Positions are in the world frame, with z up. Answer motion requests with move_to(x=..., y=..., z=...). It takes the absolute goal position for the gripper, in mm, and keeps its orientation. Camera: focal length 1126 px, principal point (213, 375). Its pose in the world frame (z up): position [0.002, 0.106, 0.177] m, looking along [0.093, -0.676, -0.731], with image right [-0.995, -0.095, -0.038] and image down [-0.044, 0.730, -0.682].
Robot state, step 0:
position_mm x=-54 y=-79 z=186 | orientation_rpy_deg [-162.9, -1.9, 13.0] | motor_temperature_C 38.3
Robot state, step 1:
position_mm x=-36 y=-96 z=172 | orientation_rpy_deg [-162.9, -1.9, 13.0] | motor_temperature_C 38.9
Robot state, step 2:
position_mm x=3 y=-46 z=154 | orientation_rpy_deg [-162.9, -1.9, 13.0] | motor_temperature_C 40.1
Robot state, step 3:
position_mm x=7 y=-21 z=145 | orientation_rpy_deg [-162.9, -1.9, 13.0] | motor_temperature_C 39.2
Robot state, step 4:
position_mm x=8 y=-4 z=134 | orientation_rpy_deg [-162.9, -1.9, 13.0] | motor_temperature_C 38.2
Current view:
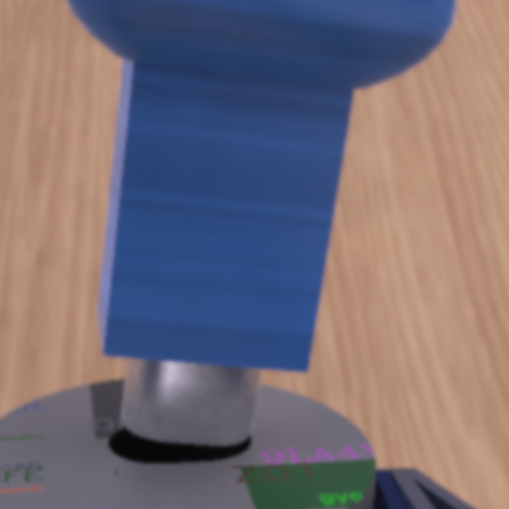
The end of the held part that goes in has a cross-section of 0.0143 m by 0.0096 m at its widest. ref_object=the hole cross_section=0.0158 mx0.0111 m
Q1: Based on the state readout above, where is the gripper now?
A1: x=8 y=-4 z=134

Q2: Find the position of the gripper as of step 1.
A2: x=-36 y=-96 z=172

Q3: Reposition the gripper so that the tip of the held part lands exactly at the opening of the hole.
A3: move_to(x=9, y=-4, z=131)
